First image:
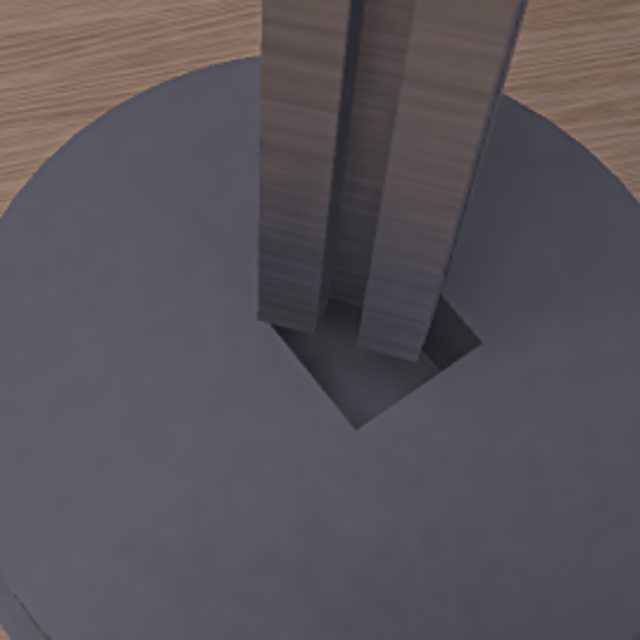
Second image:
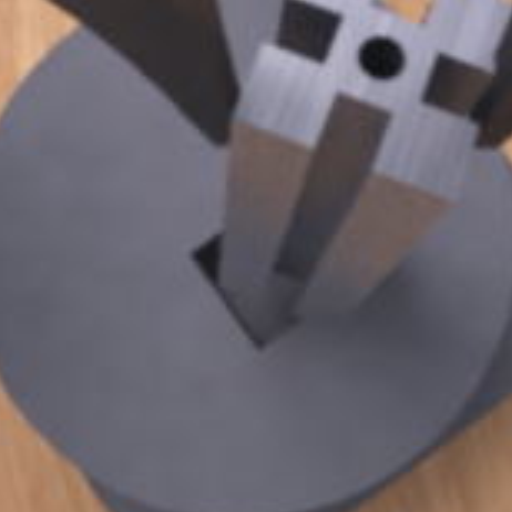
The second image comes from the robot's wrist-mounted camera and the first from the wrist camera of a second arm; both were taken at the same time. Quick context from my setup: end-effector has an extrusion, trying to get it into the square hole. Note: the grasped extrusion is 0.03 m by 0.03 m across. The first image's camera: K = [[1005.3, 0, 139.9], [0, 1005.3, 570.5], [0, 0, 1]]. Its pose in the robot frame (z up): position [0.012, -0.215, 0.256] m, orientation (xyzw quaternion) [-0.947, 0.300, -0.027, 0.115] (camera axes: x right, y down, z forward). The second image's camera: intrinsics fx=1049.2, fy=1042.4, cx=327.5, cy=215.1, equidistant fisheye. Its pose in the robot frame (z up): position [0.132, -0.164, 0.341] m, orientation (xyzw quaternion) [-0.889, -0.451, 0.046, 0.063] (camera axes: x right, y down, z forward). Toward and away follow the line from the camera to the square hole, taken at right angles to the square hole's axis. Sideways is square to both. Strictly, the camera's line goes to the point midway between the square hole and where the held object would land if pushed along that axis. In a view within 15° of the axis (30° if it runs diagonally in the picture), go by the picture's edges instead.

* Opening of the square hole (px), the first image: (369, 326)
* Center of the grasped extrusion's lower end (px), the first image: (360, 276)
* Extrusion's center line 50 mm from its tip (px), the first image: (396, 48)
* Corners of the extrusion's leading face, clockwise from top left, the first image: (308, 196), (462, 232), (417, 362), (257, 319)
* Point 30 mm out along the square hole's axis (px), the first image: (407, 239)
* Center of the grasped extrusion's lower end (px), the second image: (297, 251)
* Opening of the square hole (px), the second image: (273, 267)
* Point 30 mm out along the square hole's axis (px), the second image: (262, 253)
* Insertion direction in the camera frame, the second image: [0.03, 0.15, 0.99]
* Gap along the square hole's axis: 0.007 m
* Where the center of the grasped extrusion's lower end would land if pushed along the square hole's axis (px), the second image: (298, 255)
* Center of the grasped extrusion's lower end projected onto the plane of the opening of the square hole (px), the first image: (353, 295)

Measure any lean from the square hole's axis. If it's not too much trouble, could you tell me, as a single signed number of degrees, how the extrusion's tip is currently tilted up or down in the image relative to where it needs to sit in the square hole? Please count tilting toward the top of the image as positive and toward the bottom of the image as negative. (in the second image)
-5°

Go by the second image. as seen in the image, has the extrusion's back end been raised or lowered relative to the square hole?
it's been raised.

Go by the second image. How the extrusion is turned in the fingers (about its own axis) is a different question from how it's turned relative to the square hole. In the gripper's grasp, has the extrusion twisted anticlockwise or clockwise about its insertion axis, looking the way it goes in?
Clockwise

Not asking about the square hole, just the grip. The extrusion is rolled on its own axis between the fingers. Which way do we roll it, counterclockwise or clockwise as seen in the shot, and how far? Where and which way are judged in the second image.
Counterclockwise, 20°

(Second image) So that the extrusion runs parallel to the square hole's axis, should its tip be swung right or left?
Right

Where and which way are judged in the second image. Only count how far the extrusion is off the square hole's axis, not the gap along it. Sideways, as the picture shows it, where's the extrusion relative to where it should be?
Too far right

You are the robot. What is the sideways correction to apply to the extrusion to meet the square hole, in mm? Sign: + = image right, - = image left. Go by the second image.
-7 mm

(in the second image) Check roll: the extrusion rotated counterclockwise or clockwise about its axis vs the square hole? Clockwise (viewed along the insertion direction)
Counterclockwise

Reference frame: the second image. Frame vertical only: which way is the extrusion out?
Toward the top

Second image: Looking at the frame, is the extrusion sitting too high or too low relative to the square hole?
Too high

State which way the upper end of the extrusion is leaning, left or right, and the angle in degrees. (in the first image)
Left, 8 degrees

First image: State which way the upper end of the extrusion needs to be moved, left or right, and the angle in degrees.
Right, 8 degrees
